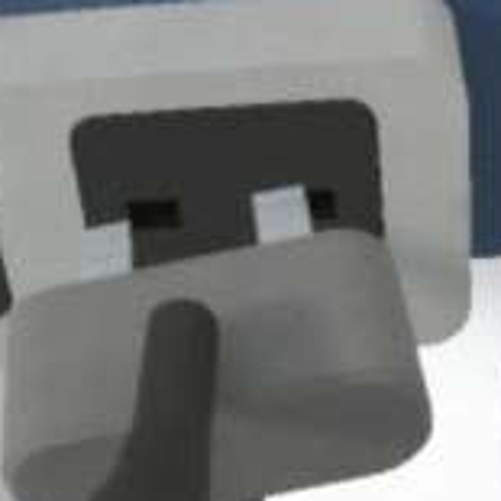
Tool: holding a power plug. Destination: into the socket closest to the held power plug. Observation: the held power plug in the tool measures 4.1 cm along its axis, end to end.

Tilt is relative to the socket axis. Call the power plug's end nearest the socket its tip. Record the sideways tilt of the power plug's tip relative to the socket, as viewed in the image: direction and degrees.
Left, 9°
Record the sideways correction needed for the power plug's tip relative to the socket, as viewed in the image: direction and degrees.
Right, 9°
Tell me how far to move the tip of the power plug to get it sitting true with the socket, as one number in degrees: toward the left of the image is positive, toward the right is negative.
-9°
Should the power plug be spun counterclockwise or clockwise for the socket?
Clockwise
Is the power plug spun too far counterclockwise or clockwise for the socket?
Counterclockwise
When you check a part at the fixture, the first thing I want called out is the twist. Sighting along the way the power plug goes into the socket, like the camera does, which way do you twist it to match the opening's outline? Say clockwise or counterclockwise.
clockwise
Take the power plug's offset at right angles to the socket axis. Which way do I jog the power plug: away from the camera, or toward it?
away
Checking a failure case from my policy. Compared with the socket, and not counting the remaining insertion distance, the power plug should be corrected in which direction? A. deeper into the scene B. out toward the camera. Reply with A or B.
A
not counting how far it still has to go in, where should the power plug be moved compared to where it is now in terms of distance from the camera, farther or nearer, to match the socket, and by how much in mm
farther, 11 mm
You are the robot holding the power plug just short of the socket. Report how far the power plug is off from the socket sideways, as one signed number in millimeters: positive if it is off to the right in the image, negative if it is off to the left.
-5 mm
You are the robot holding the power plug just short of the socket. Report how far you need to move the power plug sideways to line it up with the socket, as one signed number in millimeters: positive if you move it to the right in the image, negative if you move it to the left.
+5 mm
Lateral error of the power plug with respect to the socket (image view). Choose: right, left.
Left
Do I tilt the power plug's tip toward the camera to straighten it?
No.
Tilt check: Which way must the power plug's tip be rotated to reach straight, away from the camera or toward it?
The tip must be rotated 4° away from the camera.
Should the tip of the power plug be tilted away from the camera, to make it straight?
Yes
